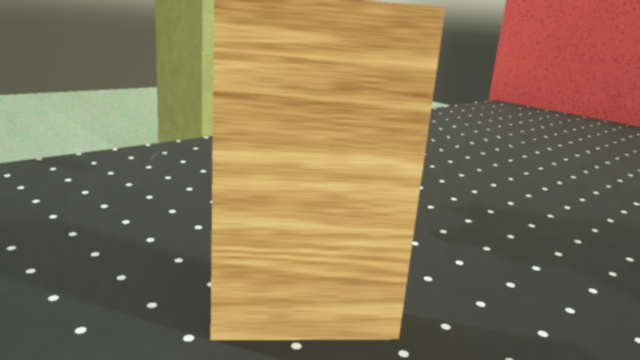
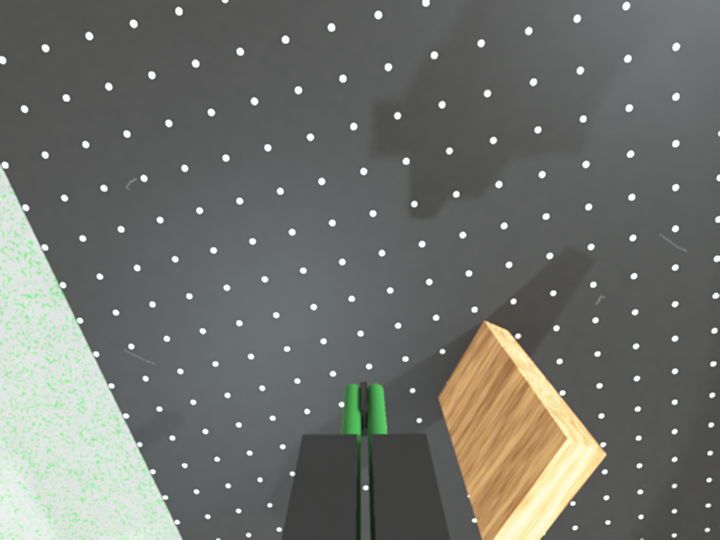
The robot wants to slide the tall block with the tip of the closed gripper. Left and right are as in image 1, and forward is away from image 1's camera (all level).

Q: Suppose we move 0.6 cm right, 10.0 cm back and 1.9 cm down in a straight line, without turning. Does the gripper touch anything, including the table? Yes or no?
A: Yes
